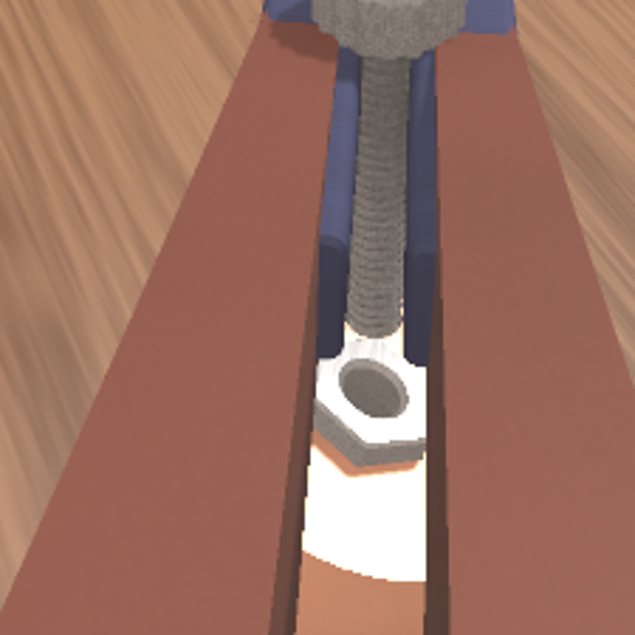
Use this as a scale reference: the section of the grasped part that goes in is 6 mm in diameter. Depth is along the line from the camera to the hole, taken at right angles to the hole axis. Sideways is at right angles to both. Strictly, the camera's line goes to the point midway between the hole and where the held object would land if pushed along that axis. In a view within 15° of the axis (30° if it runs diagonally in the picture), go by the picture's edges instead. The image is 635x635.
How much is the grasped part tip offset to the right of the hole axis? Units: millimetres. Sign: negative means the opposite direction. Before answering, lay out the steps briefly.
Leading end at [373, 320], hole at [373, 388]
Gap along the axis ≈ 10.8 mm
Pushed straight in, it lands at [339, 392]
Its miss has a component of 29.1 px left
Scale that way ≈ 9.54 px/mm
Offset = 29.1 / 9.54 = 3.1 mm
Answer: -3.1

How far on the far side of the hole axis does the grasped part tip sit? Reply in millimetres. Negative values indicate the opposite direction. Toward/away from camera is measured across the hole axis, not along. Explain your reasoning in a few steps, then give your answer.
Leading end at [373, 320], hole at [373, 388]
Gap along the axis ≈ 10.8 mm
Pushed straight in, it lands at [339, 392]
Its miss has a component of 20.5 px to the near side
Scale that way ≈ 6.64 px/mm
Offset = 20.5 / 6.64 = 3.1 mm
Answer: -3.1

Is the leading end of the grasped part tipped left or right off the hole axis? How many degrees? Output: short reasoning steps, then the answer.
Leading end at [373, 320]
30 mm back along its center line: [385, 75]
If it were straight, that would be at [480, 96]
The difference has a component of 94.5 px left
At about 10.62 px/mm, that's 94.5 / 10.62 = 8.9 mm
Its tail end leans asin(8.9 / 30) = 17° that way, so its leading end points right
Answer: Right, 17 degrees
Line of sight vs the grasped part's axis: 48 degrees
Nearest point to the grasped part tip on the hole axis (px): [408, 317]
